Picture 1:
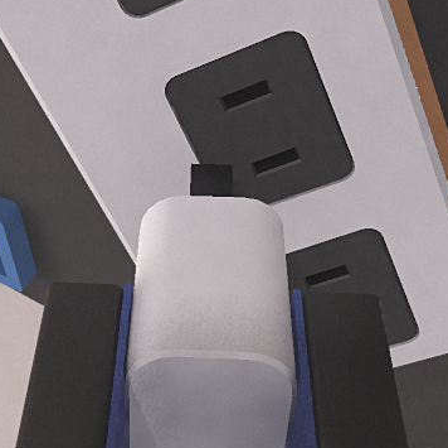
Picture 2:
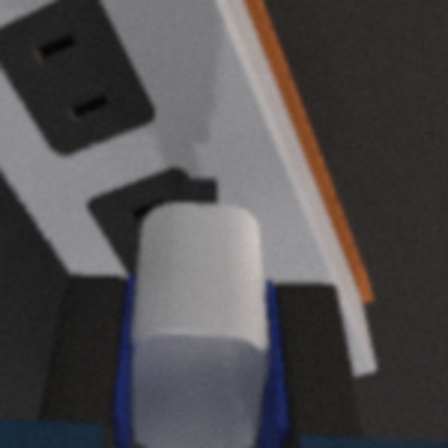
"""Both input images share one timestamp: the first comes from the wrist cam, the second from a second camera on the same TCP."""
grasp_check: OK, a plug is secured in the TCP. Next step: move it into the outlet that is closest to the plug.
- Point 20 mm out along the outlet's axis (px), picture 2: (155, 297)
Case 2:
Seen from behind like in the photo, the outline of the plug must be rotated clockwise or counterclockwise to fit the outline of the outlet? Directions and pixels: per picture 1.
counterclockwise
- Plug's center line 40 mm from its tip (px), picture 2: (197, 354)
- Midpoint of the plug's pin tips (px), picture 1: (209, 201)
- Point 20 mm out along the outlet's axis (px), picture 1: (266, 204)
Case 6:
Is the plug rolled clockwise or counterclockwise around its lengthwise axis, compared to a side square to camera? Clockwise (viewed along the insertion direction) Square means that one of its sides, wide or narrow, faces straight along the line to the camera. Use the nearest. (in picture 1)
Clockwise
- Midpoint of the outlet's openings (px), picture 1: (261, 130)
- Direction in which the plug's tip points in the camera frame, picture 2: [0.09, -0.65, 0.75]
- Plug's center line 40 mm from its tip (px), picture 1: (207, 381)
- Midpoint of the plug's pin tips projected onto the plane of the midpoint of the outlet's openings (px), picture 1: (209, 184)
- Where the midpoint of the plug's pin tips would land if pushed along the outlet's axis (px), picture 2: (198, 194)
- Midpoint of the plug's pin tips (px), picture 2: (198, 207)
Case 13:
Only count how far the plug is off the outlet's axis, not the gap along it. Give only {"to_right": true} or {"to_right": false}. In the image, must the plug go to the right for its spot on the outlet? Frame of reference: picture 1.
{"to_right": true}
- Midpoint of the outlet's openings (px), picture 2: (160, 234)
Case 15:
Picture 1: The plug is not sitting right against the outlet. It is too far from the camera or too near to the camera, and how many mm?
Too far from the camera, by 10 mm.
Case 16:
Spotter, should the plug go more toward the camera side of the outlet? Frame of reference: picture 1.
Yes
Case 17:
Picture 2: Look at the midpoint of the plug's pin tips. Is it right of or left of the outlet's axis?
Right
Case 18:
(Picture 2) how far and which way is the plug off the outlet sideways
7 mm right
